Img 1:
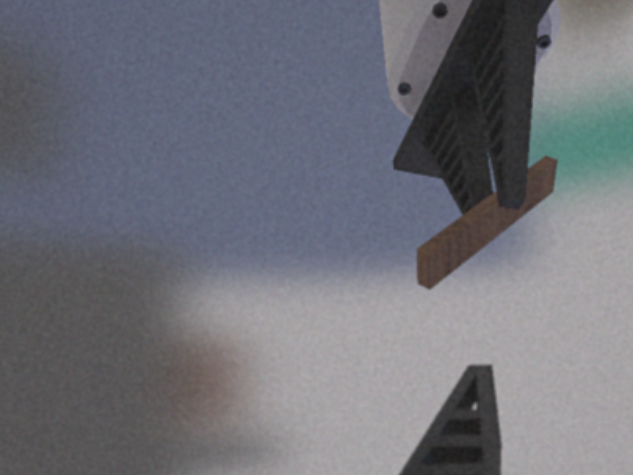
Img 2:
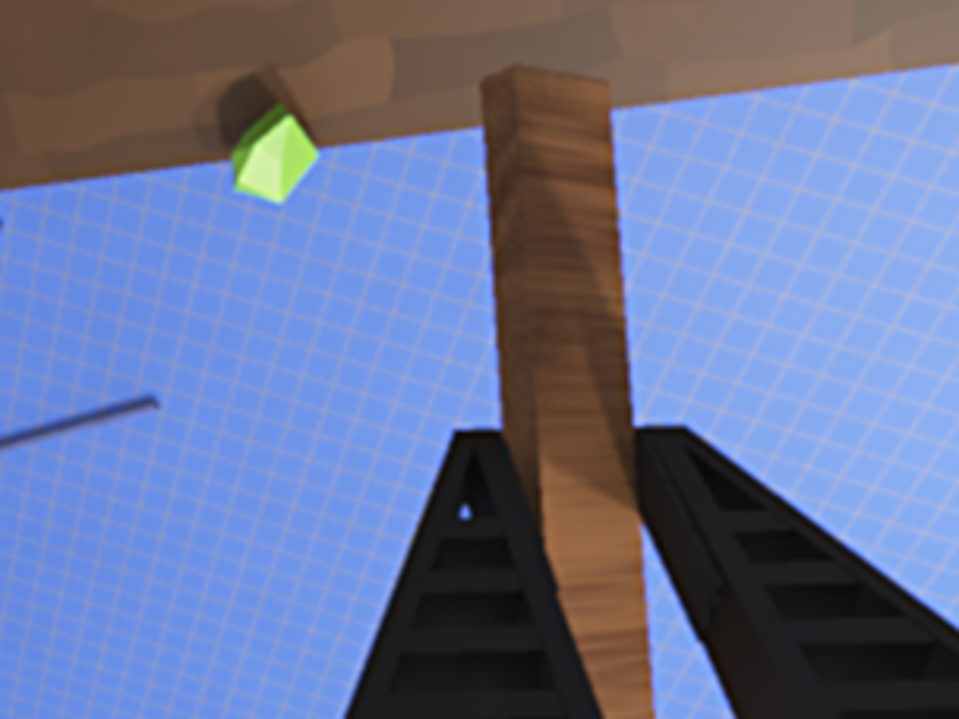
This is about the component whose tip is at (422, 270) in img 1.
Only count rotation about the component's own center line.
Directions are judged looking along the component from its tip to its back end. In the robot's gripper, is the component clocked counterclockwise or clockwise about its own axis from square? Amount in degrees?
counterclockwise, 29.2°

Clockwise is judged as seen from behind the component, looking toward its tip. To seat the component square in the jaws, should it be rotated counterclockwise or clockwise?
counterclockwise

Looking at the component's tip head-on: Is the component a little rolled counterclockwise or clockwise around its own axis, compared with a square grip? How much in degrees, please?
counterclockwise, 29.2°

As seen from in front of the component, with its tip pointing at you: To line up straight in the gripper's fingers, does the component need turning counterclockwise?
no
